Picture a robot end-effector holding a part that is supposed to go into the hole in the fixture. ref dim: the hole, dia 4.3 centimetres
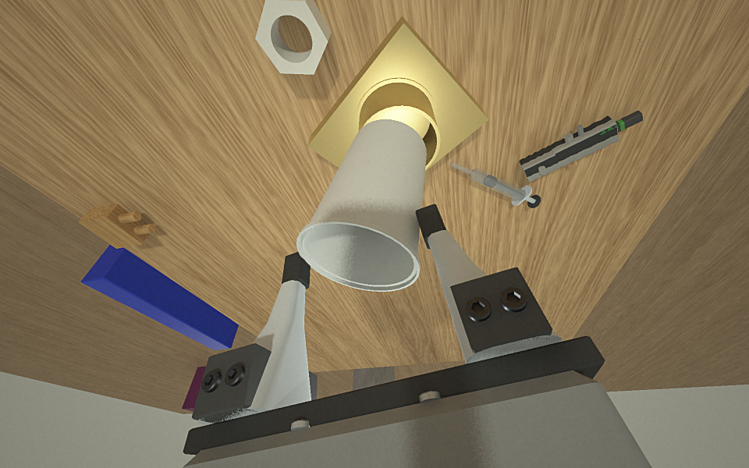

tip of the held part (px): (389, 153)
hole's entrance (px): (398, 146)
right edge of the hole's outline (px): (437, 142)
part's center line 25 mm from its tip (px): (380, 184)
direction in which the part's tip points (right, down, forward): [0.22, -0.79, 0.58]
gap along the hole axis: 6.0 mm
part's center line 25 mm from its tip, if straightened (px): (391, 181)
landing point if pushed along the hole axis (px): (389, 147)
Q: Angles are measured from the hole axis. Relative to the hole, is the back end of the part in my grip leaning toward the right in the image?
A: No
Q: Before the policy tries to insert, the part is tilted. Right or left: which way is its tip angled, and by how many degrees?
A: Right, 13 degrees
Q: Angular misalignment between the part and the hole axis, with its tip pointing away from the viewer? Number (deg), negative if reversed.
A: -3
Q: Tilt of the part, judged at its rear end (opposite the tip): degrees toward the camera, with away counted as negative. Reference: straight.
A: -3°
